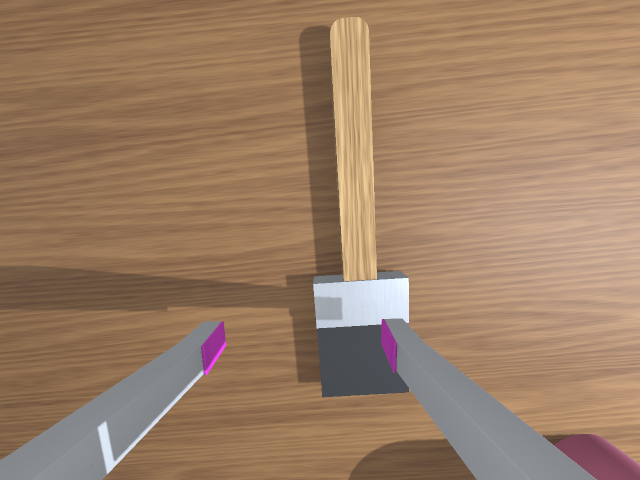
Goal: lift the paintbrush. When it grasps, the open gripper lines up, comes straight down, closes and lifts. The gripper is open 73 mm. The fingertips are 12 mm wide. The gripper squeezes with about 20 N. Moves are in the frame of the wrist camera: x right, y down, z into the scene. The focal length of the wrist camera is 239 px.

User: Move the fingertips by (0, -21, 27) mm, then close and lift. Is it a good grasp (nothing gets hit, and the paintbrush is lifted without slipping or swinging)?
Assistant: No

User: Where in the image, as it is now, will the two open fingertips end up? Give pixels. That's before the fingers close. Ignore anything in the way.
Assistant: (243, 279) and (368, 277)

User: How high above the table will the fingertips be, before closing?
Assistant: 4 mm
